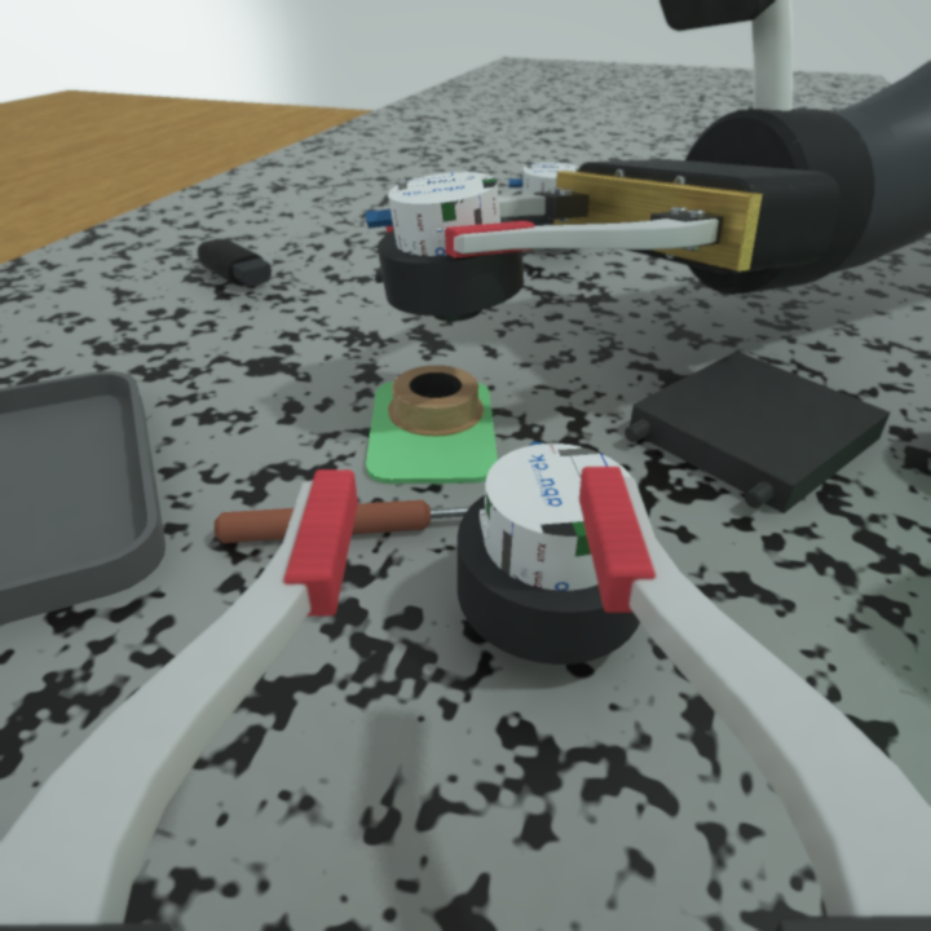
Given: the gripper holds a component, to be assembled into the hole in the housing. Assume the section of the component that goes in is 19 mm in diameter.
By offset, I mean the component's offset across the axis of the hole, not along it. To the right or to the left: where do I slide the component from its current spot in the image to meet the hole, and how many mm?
To the left, 8.1 mm
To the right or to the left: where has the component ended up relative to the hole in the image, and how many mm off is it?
To the right, 8.1 mm
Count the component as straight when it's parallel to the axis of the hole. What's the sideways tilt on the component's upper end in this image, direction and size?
Left, 7°
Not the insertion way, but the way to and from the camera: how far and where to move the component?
5.3 mm closer to the camera
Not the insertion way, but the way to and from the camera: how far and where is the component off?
5.3 mm too far from the camera
